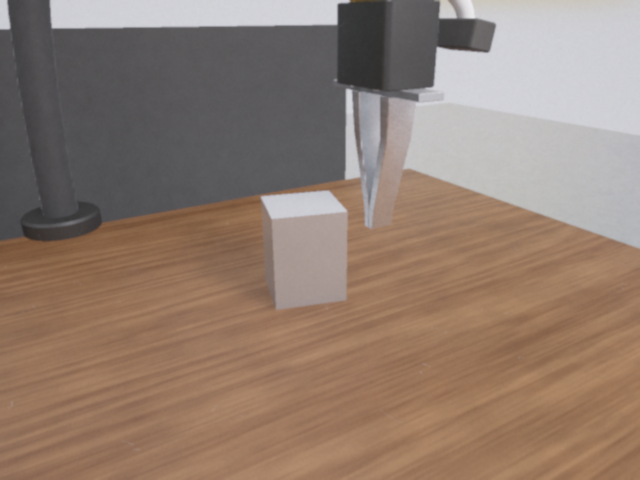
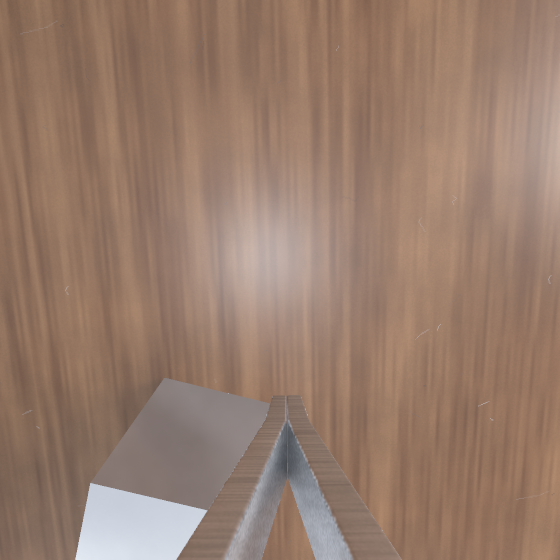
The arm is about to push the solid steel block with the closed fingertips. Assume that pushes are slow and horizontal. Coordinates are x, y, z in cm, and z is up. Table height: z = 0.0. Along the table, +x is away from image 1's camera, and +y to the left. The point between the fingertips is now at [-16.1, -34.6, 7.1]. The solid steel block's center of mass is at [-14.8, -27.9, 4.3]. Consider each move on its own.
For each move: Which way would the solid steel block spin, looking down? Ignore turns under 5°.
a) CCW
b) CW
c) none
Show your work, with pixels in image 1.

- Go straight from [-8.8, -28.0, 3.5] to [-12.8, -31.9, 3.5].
Center of mass: [303, 248]
Path: [305, 232] to [345, 247]
Looking along the push, its line passes 4.2 cm left of the center of mass.
Pushing on the left turns it clockwise.
Answer: b

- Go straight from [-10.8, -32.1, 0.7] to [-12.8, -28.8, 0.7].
Center of mass: [303, 248]
Path: [346, 264] to [313, 273]
Looking along the push, its line passes 1.2 cm right of the center of mass.
Pushing on the right turns it counterclockwise.
Answer: a

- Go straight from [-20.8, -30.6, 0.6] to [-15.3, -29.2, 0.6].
Center of mass: [303, 248]
Path: [333, 316] to [317, 285]
Looking along the push, its line passes 1.1 cm right of the center of mass.
Pushing on the right turns it counterclockwise.
Answer: a

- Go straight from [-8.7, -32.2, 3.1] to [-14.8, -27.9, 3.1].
Center of mass: [303, 248]
Path: [346, 235] to [303, 260]
The line of the push goes through the center of mass.
The fingertip meets that side 30° from head-on, so it slides along it, and the force ends up right of the center of mass.
That turns it counterclockwise.
Answer: a

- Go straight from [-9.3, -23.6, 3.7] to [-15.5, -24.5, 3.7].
Center of mass: [303, 248]
Path: [262, 232] to [265, 258]
Looking along the push, its line passes 3.5 cm right of the center of mass.
Pushing on the right turns it counterclockwise.
Answer: a
